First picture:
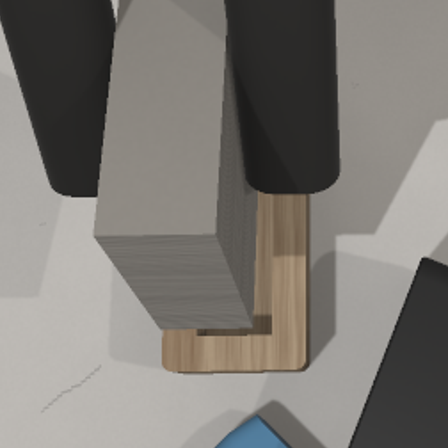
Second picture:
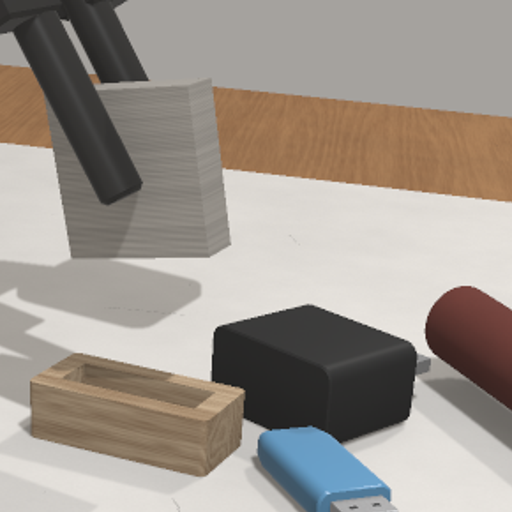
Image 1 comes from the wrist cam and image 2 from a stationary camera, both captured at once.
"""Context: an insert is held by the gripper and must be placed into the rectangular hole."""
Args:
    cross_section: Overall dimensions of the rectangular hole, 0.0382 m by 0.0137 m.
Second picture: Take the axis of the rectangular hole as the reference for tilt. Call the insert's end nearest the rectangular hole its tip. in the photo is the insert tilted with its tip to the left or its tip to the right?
right

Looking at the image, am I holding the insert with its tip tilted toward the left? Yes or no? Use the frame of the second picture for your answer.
No

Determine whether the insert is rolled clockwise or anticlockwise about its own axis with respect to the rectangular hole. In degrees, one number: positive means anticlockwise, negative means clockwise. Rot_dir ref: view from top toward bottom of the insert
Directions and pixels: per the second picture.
0.0

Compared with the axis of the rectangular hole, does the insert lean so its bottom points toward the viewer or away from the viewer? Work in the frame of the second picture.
Toward
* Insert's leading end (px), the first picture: [213, 207]
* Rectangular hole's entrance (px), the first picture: [236, 232]
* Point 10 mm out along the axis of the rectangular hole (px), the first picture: [229, 222]
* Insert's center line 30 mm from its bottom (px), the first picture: [180, 119]
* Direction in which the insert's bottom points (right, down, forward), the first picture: [-0.01, 0.43, 0.90]
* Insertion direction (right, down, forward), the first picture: [-0.02, 0.25, 0.97]
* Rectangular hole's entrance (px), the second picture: [138, 385]
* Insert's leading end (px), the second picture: [151, 252]
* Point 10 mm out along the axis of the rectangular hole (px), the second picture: [139, 348]
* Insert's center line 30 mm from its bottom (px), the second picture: [133, 126]
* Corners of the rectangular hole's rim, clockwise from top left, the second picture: [60, 378], [85, 363], [215, 392], [194, 408]
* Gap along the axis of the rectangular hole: 35 mm
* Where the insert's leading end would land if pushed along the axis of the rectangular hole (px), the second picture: [147, 385]
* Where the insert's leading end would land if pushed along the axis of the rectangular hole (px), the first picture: [240, 242]
